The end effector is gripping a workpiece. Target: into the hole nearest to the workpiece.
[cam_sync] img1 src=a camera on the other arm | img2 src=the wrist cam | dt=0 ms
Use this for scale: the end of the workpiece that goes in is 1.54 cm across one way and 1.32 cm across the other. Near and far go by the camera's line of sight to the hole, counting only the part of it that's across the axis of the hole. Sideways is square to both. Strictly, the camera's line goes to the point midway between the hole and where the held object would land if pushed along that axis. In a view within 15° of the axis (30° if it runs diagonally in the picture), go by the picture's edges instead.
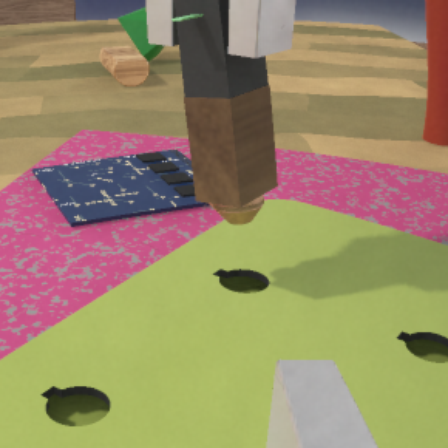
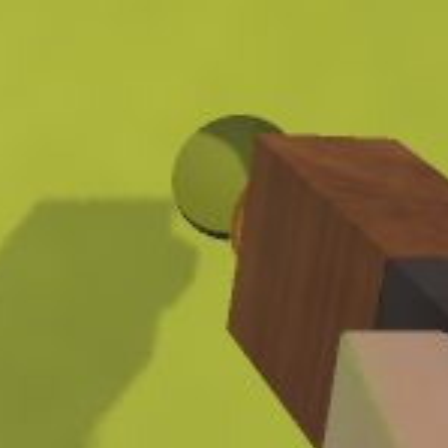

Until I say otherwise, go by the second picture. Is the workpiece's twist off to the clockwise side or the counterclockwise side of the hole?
clockwise

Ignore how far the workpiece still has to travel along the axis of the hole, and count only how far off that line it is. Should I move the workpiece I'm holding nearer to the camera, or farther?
I should move it farther.

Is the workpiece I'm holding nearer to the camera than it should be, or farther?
It's nearer than it should be.

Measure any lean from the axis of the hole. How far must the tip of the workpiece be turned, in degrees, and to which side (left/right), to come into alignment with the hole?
7 degrees, right

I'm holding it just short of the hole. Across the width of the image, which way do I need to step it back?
To the left.

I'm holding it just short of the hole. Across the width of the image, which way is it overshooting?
To the right.
